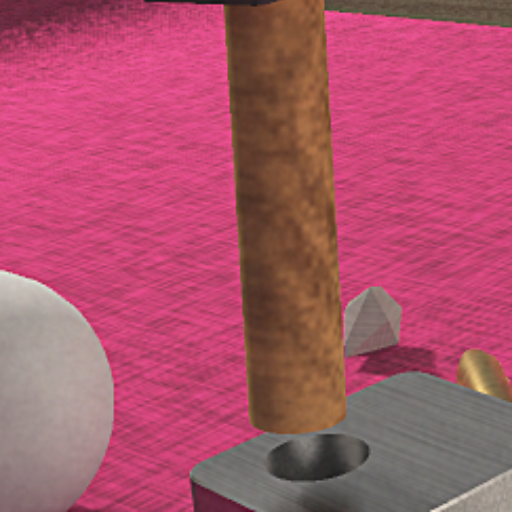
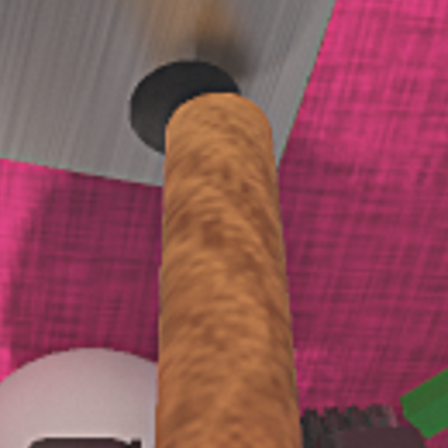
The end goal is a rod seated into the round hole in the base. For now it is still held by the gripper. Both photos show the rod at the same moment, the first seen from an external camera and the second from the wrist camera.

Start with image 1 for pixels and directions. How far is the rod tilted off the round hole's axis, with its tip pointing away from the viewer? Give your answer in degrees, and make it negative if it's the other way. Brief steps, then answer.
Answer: Tip at [298, 416]
50 mm back along its center line: [278, 73]
If it were straight, that would be at [259, 79]
The difference has a component of 5.0 px away from the viewer
At about 1.61 px/mm, that's 5.0 / 1.61 = 3.1 mm
Its rear end leans asin(3.1 / 50) = 4° that way, so its tip points toward the viewer
=> -4
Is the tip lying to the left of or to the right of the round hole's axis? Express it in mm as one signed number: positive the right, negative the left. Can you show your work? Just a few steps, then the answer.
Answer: Tip at [298, 416], round hole at [316, 456]
Gap along the axis ≈ 8.0 mm
Pushed straight in, it lands at [304, 467]
Its miss has a component of 13.9 px to the left
Scale that way ≈ 6.9 px/mm
Offset = 13.9 / 6.9 = 2.0 mm
=> -2.0
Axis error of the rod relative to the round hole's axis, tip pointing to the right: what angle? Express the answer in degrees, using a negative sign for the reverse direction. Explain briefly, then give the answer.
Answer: Tip at [298, 416]
50 mm back along its center line: [278, 73]
If it were straight, that would be at [259, 79]
The difference has a component of 19.5 px to the right
At about 7.21 px/mm, that's 19.5 / 7.21 = 2.7 mm
Its rear end leans asin(2.7 / 50) = 3° that way, so its tip points to the left
=> -3
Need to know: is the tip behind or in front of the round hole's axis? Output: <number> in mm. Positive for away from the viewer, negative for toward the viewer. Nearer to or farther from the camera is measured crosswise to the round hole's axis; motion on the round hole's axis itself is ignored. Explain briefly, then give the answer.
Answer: Image 1: tip at [298, 416], round hole at [316, 456]
Image 2: tip at [218, 138], round hole at [185, 109]
Let g be the gap along the axis, d the offset away from image 1's camera, and s the offset to the right in image 1
s ≈ -2.0 mm
In image 1 it looks 6.0 mm out along the axis: 0.91 g + 0.42 d = 6.0
In image 2 it looks 3.7 mm across the axis (right is positive): -0.85 d - 0.53 s = 3.7
Solving: g = 8.0 mm, d = -3.1 mm
=> -3.1
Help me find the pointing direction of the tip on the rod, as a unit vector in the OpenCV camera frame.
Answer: [0.05, 0.99, 0.13]
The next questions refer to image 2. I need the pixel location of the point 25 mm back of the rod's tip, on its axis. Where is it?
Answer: [223, 258]
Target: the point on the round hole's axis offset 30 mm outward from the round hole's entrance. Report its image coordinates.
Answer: [206, 246]
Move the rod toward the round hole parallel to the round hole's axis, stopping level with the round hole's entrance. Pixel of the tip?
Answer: [212, 105]
